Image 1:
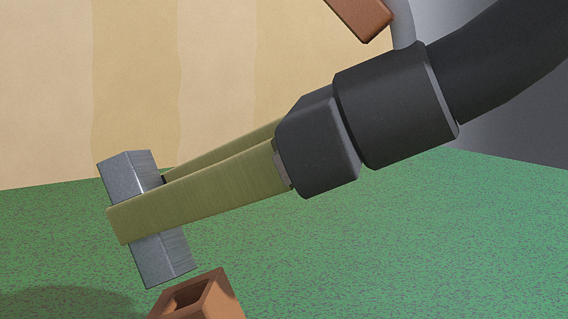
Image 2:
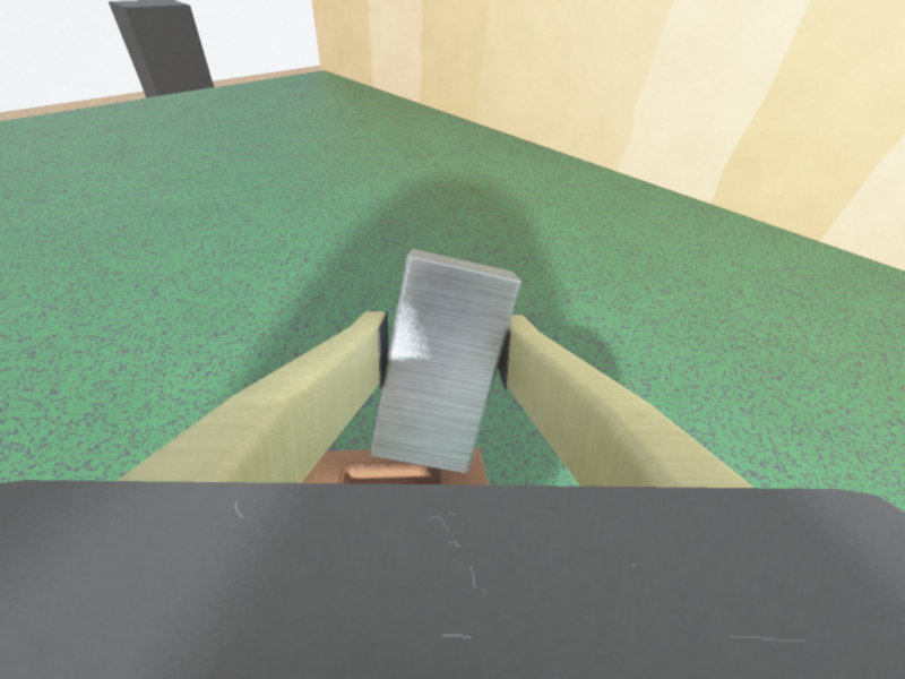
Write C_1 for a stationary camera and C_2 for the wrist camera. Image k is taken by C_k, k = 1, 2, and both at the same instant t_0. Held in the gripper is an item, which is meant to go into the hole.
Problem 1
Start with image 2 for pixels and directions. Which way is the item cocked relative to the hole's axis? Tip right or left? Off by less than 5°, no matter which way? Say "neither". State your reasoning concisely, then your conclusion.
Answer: Tip at (420, 450)
50 mm back along its center line: (446, 341)
If it were straight, that would be at (420, 339)
The difference has a component of 25.1 px right
At about 2.58 px/mm, that's 25.1 / 2.58 = 9.7 mm
Its back end leans asin(9.7 / 50) = 11° that way, so its tip points left
Answer: left

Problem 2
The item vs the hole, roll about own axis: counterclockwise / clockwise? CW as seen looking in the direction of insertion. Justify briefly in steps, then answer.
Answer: Across its tip, its midline runs from (373, 441) to (466, 458)
Matched to the hole, that would run from (372, 443) to (466, 456)
So it's rolled about 4° clockwise
Answer: clockwise

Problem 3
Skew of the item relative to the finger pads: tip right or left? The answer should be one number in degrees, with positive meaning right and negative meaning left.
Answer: -11

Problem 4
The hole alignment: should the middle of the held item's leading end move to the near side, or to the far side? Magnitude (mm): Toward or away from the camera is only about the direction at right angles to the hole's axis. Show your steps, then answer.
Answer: Image 2: tip at (420, 450), hole at (392, 480)
Image 1: tip at (172, 278), hole at (184, 296)
Let g be the gap along the axis, d the offset away from image 2's camera, and s the offset to the right in image 2
s ≈ 11.5 mm
In image 2 it looks 11.4 mm out along the axis: 0.79 g + 0.61 d - 0.02 s = 11.4
In image 1 it looks -2.1 mm across the axis (right is positive): -0.96 d + 0.28 s = -2.1
Solving: g = 10.4 mm, d = 5.5 mm
Answer: near side, 5.5 mm
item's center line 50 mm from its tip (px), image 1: (142, 202)
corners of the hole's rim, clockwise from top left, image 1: (174, 292), (207, 279), (195, 301), (160, 315)
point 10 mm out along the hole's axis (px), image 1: (177, 281)
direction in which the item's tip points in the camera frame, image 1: [0.38, 0.93, -0.05]
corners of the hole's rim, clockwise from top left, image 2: (345, 465), (441, 462), (444, 497), (336, 501)
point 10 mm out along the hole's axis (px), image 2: (392, 460)
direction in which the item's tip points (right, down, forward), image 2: [-0.23, 0.93, 0.30]
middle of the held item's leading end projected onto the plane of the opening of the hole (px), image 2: (420, 471)
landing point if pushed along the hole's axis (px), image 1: (179, 294)

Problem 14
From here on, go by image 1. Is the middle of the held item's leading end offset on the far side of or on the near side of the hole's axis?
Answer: far side

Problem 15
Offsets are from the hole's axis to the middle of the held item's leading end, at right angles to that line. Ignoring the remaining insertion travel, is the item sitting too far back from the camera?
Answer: Yes.
